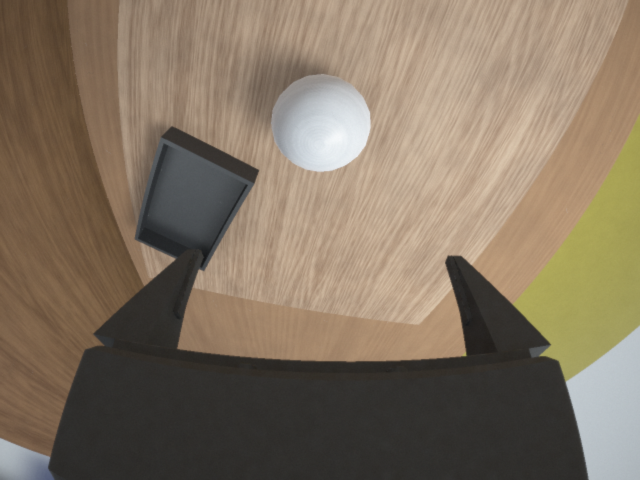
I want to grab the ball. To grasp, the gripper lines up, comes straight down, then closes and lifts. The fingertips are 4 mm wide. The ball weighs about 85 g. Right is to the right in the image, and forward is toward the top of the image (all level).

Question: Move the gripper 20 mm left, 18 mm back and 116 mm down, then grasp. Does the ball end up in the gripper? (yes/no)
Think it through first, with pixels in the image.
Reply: Open fingertips: (233, 150) and (364, 150)
Their height above the table: 33 mm
Way in: clear.
The fingers overlap it by 26 mm from their tips.
They only catch its edge, so the first finger pushes it aside.
Answer: no

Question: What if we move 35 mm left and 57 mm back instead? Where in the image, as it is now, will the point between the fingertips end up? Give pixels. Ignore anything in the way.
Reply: (254, 330)

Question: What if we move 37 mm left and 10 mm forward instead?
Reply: (218, 233)

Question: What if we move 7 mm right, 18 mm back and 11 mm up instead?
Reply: (341, 309)

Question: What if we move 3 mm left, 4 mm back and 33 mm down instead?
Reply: (318, 207)
